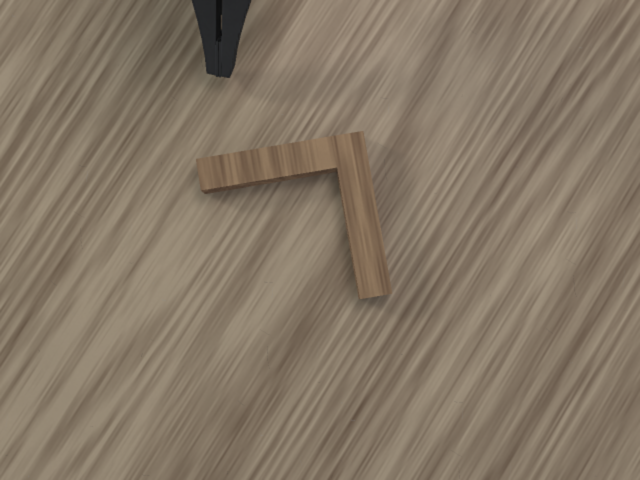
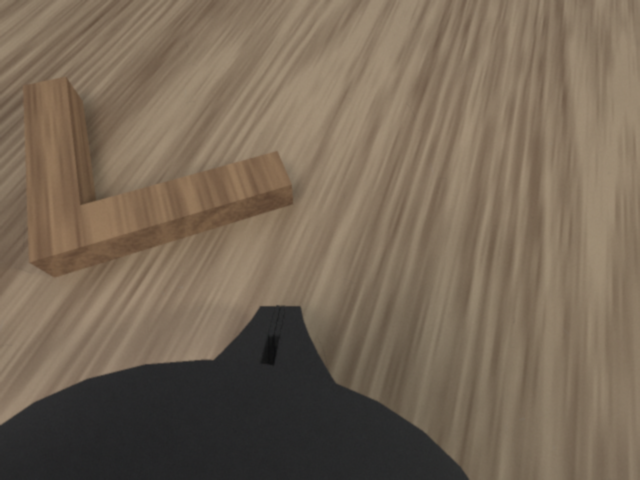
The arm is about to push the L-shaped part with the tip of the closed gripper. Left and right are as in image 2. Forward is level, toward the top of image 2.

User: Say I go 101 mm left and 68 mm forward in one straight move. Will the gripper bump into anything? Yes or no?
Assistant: Yes
